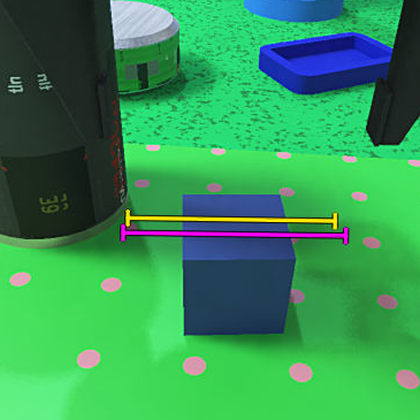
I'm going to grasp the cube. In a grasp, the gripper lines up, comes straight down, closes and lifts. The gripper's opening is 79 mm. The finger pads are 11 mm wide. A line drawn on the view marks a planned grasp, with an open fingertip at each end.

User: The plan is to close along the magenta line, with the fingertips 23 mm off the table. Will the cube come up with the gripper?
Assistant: Yes
